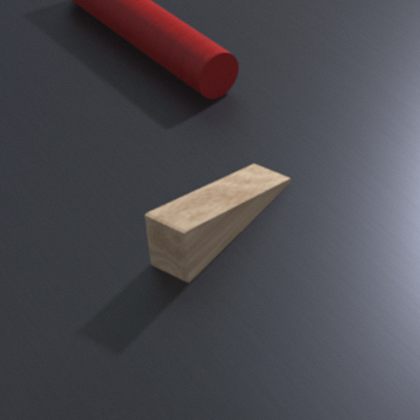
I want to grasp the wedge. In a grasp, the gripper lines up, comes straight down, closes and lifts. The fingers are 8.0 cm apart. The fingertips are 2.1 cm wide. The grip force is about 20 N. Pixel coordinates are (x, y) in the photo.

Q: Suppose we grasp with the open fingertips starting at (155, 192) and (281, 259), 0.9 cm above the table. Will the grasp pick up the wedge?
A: Yes.
